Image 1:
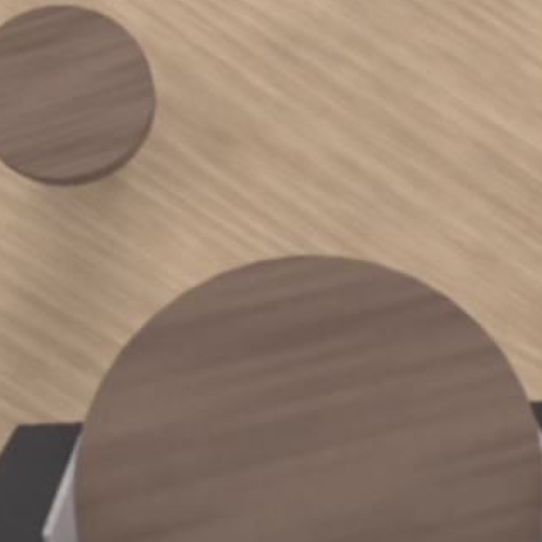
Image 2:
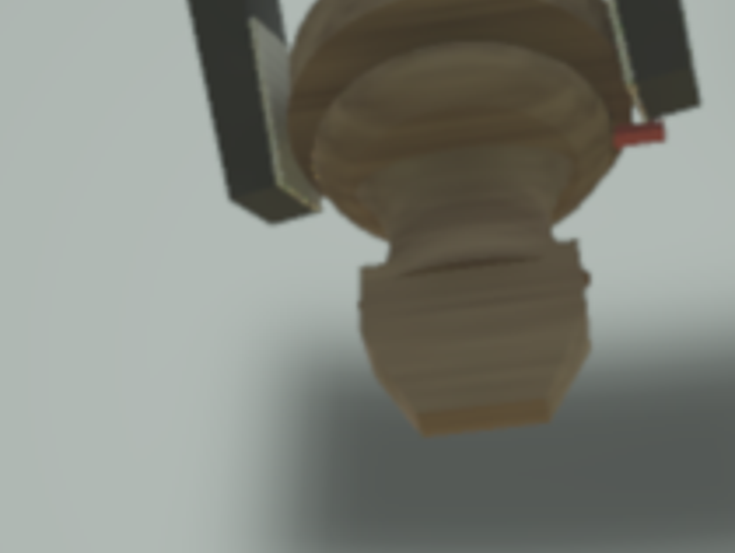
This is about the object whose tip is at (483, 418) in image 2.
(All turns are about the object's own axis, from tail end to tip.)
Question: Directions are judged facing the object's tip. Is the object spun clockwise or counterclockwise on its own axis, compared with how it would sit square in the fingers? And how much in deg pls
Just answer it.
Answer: Clockwise, 11 deg
